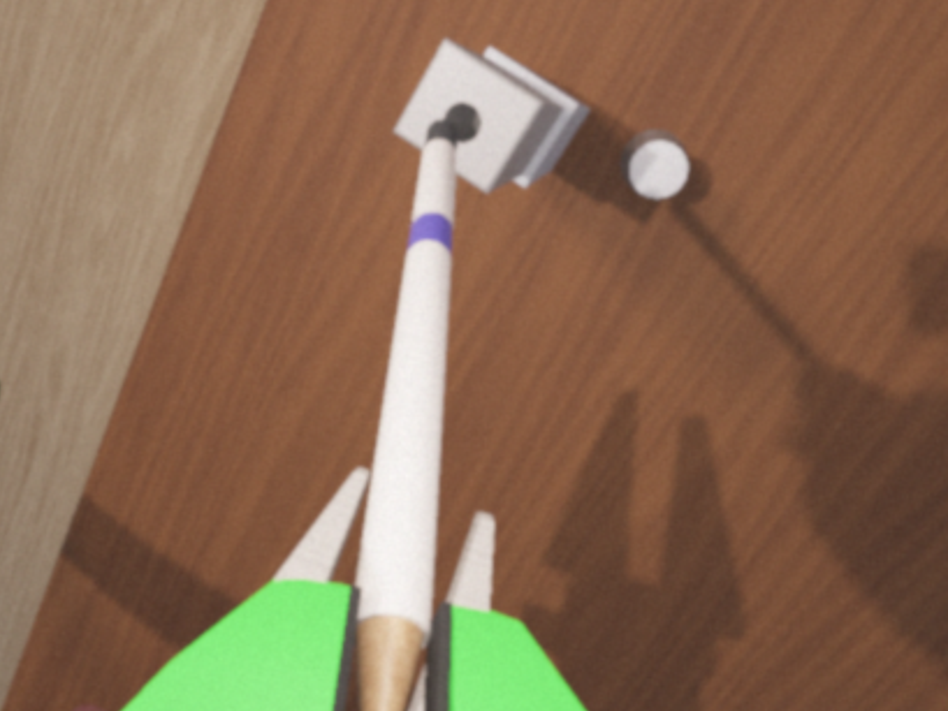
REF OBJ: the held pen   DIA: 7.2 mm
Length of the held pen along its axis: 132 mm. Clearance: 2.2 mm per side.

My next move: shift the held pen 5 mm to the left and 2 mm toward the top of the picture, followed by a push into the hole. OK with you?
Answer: Not yet. Swing the held pen's rear end 11.0° to the left and 20.8° toward the top of the picture, pivoting on its leading end. Then make that move, and guide it straight in.
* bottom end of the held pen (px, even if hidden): (442, 132)
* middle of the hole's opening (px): (462, 122)
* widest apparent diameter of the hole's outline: 41 px
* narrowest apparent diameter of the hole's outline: 39 px
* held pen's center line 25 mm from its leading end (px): (437, 179)
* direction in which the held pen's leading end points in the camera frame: [-0.01, -0.58, 0.82]
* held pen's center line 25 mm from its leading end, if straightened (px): (410, 134)
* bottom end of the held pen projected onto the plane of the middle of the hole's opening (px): (480, 130)
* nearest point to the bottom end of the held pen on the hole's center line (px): (419, 123)
